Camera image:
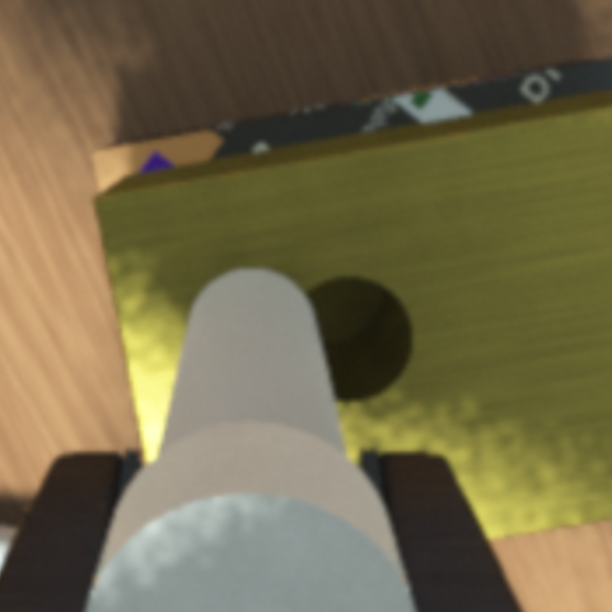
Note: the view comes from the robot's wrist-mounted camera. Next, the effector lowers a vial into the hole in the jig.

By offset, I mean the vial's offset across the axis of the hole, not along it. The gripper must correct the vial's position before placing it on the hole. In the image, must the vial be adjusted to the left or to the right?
To the right
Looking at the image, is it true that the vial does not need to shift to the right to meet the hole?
No
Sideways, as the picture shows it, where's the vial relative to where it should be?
Too far left
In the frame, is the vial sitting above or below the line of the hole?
Above
